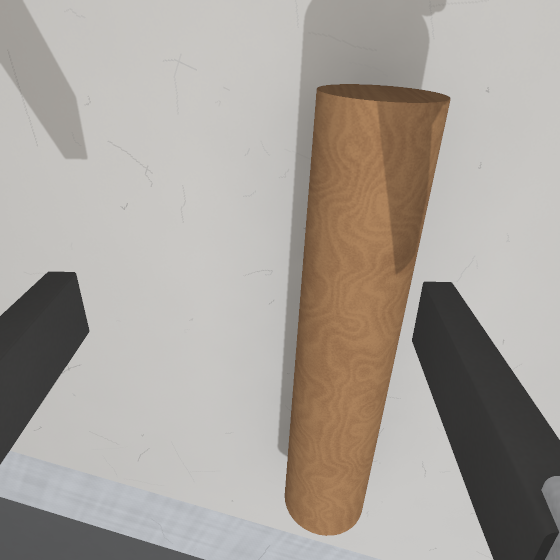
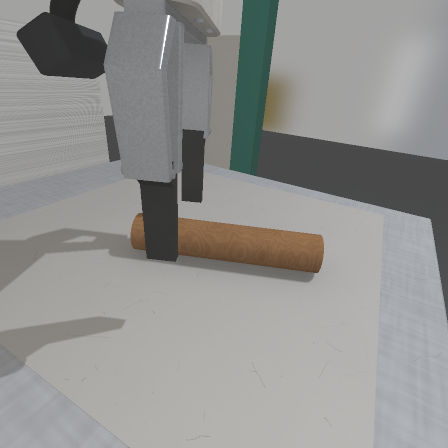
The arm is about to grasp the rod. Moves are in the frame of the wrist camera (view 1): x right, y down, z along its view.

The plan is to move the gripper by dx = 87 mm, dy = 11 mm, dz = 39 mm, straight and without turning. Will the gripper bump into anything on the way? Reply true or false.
true
